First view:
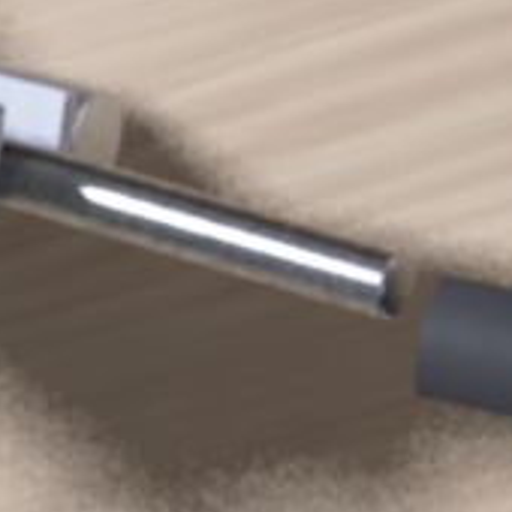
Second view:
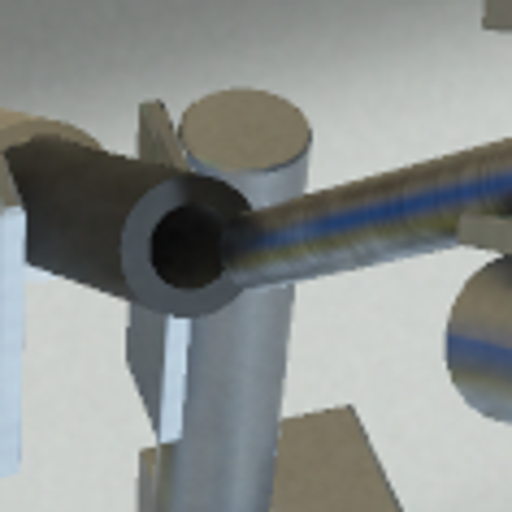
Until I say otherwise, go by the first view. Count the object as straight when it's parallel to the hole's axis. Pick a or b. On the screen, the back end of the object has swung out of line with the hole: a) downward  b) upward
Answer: b

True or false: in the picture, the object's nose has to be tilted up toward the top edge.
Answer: True

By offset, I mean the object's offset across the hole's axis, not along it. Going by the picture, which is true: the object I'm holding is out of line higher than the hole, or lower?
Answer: higher

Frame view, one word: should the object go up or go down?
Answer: down

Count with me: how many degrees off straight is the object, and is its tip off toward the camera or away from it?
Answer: 12 degrees, toward the camera.

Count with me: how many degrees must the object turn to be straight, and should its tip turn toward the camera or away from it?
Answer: 12 degrees, away from the camera.
